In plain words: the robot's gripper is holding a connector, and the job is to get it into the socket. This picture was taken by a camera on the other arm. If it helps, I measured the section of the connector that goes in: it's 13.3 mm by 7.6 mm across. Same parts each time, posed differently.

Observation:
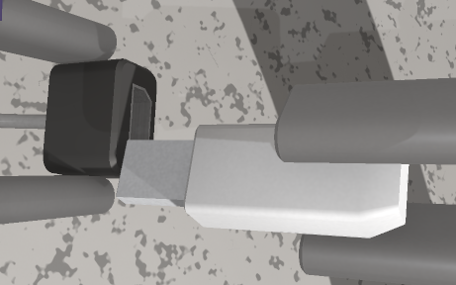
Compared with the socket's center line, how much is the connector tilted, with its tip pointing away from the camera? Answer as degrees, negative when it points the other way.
-3.3

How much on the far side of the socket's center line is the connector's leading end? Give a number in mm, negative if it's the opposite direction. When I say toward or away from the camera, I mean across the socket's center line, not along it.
-8

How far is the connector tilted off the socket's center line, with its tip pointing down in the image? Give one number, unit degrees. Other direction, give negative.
-0.5

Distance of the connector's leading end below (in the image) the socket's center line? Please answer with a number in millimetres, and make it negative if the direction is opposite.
13
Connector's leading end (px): (128, 174)
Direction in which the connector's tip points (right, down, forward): [-0.84, 0.00, 0.54]

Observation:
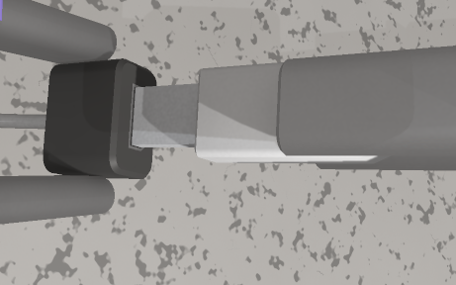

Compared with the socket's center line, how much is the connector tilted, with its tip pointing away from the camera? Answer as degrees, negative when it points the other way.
0.0

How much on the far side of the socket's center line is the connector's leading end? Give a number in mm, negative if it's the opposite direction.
0

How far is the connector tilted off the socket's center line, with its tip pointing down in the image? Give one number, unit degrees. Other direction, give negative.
0.0

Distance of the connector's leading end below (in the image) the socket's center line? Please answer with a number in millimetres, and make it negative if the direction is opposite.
0
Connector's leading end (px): (141, 118)
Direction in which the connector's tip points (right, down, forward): [-0.81, 0.01, 0.58]

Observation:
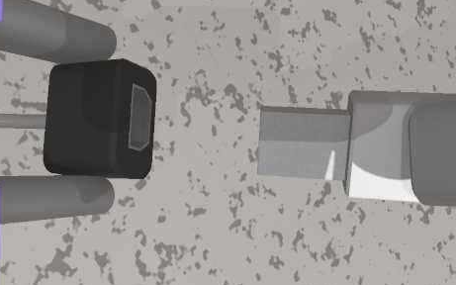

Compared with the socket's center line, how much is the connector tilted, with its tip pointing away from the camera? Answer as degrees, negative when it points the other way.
-20.4

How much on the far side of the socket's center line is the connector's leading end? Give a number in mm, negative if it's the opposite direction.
-3

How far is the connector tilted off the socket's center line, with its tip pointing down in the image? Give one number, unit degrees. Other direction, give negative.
-4.4

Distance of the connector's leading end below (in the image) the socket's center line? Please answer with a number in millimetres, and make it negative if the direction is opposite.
5
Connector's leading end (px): (259, 138)
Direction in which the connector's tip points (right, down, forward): [-0.96, -0.06, 0.26]

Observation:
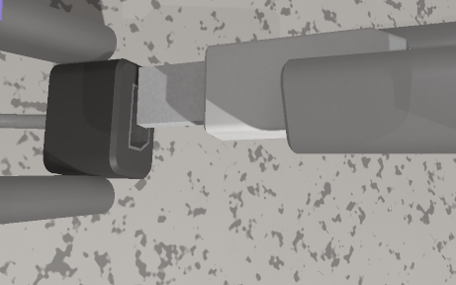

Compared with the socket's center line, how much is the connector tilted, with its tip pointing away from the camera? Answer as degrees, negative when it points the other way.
-4.9

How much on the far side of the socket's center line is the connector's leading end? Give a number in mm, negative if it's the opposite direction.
1

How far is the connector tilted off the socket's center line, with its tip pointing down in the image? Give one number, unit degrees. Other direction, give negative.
1.3

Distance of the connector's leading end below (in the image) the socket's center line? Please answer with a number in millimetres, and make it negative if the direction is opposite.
-4
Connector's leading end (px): (144, 99)
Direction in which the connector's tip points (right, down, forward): [-0.86, 0.04, 0.51]

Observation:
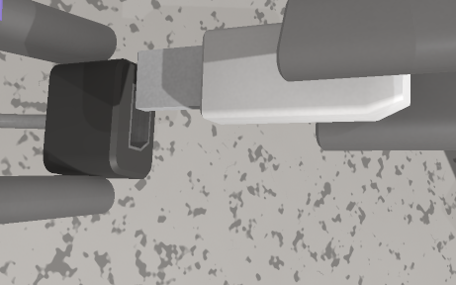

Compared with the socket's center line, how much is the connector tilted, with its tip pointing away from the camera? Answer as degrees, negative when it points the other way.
-2.3

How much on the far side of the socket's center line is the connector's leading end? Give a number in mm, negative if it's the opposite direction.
1

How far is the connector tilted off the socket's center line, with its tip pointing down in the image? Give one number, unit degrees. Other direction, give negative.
-0.3

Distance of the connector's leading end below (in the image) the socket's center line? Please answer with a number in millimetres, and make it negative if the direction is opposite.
-8
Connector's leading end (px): (143, 82)
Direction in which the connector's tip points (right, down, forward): [-0.84, 0.01, 0.55]

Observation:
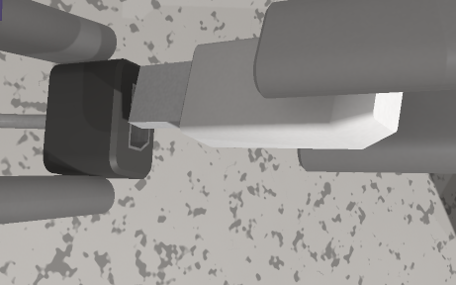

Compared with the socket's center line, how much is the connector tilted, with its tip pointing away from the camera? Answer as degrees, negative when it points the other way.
13.2

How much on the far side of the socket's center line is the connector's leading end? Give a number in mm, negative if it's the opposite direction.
-3

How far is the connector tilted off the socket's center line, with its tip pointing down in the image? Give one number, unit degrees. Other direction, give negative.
-0.2

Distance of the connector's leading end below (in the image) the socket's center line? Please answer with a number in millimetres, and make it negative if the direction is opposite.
-4
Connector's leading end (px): (144, 99)
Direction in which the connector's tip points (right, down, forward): [-0.66, -0.01, 0.75]

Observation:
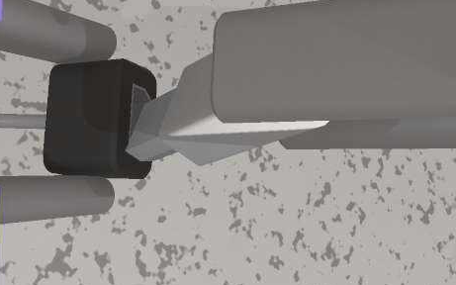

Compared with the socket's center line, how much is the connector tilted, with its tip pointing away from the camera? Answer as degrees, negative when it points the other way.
24.5

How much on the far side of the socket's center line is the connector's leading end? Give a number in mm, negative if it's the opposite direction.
-1

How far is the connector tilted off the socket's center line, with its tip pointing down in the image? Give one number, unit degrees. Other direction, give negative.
13.9

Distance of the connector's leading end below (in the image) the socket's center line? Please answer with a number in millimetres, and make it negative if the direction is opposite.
4
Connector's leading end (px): (147, 135)
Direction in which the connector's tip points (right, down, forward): [-0.48, 0.24, 0.85]

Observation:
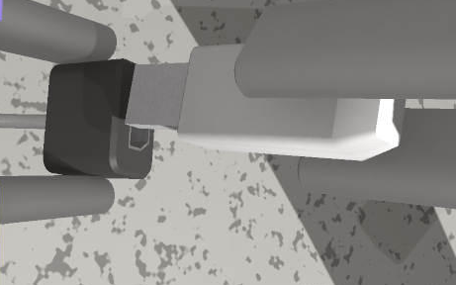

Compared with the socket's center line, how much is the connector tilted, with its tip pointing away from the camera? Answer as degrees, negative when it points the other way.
12.8

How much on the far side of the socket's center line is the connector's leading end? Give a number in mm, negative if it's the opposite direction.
-6

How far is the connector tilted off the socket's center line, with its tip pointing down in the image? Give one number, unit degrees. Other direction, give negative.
-2.9

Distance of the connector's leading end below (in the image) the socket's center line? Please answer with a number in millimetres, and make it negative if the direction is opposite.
-5
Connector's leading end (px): (140, 98)
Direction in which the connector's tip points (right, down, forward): [-0.67, -0.05, 0.74]
